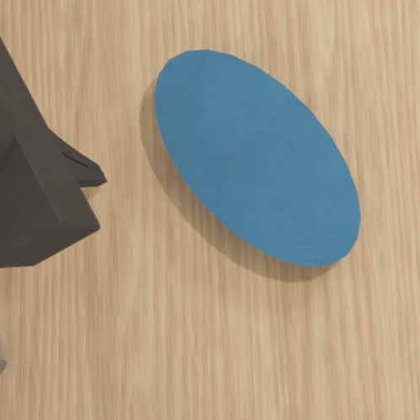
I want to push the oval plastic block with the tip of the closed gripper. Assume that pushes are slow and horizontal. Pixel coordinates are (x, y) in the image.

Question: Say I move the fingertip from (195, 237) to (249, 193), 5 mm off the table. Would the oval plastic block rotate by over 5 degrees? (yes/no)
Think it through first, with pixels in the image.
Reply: In the image, it goes mostly right.
The center of mass is at (258, 158).
The push's line passes below the center of mass.
Pushing right, below the center of mass, turns it counterclockwise.
Answer: yes
